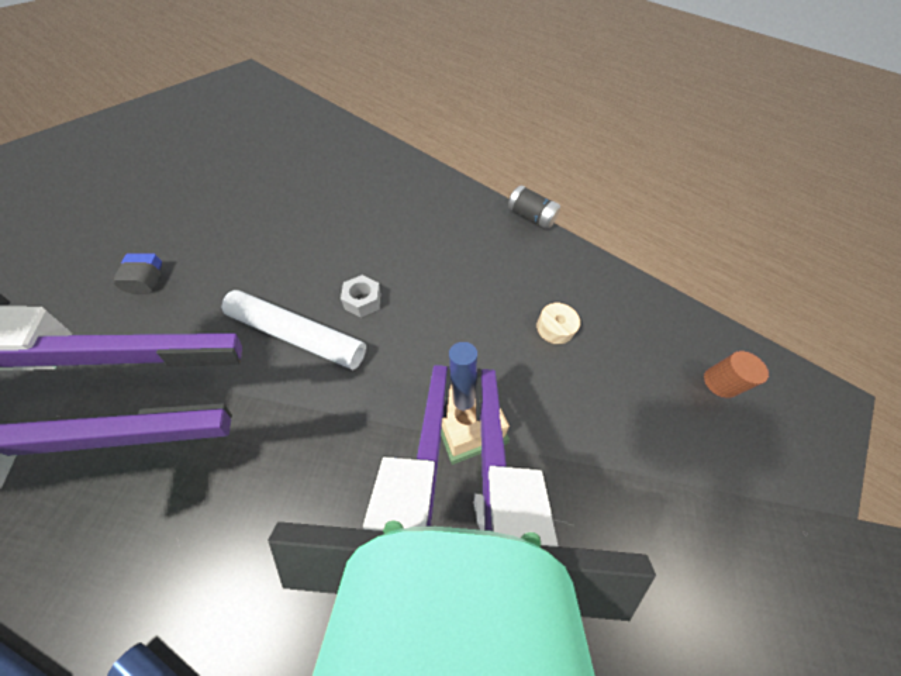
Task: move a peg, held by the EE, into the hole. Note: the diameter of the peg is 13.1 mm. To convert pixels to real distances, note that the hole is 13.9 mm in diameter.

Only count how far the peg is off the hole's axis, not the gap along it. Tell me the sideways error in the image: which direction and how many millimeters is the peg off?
Left, 2 mm

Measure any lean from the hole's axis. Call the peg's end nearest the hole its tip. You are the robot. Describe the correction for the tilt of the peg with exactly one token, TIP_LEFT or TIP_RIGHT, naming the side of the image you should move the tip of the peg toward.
TIP_LEFT

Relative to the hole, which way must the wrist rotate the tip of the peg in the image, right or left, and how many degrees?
Left, 3 degrees

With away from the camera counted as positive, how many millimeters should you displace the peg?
-4 mm

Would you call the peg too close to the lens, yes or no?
No

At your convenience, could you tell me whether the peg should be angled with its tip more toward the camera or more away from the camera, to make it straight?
Away

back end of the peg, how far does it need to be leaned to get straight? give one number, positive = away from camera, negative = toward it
-2°
